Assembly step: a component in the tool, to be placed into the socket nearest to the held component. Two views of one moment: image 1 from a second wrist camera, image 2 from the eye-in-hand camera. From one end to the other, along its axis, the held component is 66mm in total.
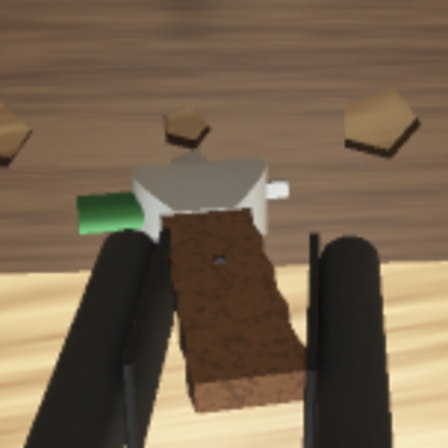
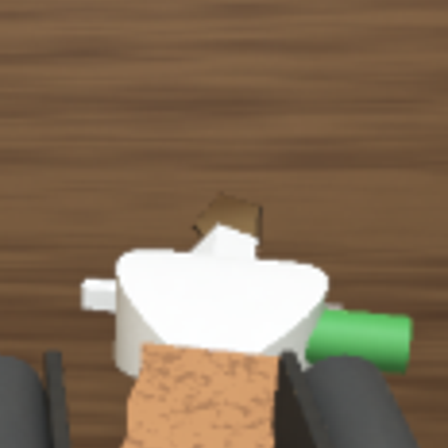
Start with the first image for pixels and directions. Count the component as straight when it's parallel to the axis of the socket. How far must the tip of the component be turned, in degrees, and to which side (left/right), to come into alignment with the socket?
7.6 degrees, right
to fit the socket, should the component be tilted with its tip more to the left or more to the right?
right
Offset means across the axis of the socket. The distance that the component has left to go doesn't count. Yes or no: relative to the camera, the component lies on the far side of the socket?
Yes
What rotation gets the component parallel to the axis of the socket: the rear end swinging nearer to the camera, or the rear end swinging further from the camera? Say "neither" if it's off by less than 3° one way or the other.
further
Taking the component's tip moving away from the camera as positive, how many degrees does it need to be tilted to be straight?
-10.3°
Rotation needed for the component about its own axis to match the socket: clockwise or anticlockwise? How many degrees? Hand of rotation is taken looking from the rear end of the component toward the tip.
anticlockwise, 0.9°
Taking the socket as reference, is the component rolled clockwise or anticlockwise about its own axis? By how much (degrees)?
clockwise, 0.9°
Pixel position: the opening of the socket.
(185, 129)
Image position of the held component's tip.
(191, 167)
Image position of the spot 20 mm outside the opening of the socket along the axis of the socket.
(179, 191)
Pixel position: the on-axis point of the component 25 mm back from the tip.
(208, 232)
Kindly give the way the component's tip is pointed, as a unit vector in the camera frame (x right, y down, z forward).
[-0.21, -0.34, 0.92]
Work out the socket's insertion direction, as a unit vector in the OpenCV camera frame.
[-0.06, -0.50, 0.87]
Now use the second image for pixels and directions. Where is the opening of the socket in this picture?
(230, 228)
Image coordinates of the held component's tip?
(227, 252)
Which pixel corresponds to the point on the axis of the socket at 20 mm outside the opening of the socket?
(248, 294)
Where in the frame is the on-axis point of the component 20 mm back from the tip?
(212, 353)
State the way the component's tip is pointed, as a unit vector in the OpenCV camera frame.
[0.22, -0.51, 0.83]
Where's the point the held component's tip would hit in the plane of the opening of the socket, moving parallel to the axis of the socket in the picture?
(218, 218)
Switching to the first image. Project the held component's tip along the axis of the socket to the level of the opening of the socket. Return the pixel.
(194, 135)
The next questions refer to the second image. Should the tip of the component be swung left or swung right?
It should be swung left.
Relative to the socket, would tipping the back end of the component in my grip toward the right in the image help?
Yes
